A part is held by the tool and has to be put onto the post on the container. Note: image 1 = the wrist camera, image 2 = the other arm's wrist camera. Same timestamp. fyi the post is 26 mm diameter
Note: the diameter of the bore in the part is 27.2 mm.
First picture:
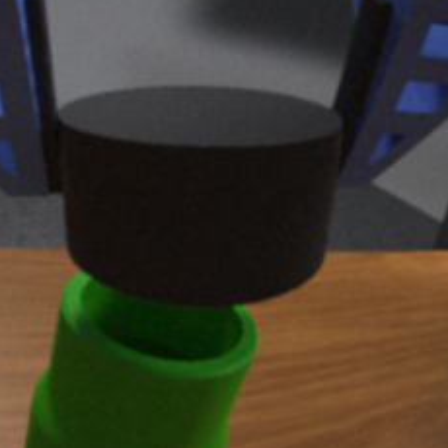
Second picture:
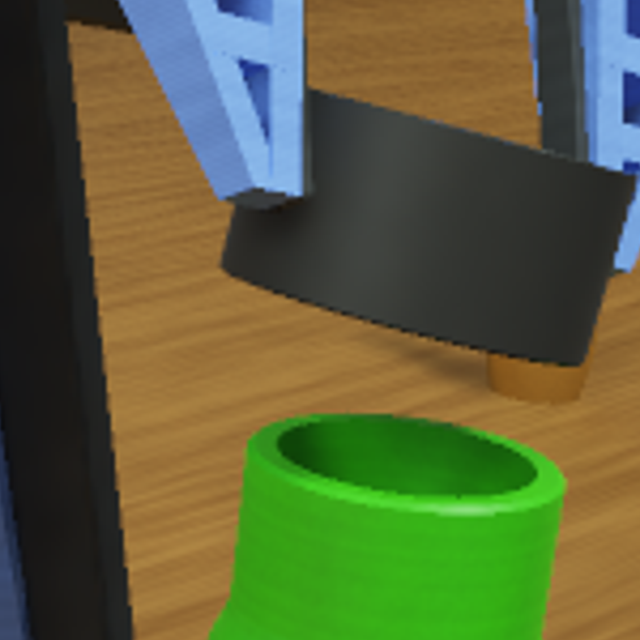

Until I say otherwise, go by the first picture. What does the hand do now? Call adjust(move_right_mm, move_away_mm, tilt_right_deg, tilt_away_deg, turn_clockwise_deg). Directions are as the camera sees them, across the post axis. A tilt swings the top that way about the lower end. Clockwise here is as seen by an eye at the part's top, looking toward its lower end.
adjust(-1.5, 1.3, 11, 4, 0)
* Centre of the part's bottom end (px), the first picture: (196, 237)
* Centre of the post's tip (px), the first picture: (163, 309)
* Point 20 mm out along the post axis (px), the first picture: (202, 158)
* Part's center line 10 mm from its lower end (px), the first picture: (199, 153)
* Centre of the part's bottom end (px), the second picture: (400, 316)
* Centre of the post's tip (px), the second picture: (406, 457)
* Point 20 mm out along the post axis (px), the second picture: (440, 209)
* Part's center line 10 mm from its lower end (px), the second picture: (435, 191)
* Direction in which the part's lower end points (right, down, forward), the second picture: [-0.25, 0.93, 0.28]
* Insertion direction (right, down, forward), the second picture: [-0.10, 0.90, 0.42]
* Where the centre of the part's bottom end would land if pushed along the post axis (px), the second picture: (383, 452)
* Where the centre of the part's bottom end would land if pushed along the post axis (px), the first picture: (173, 317)
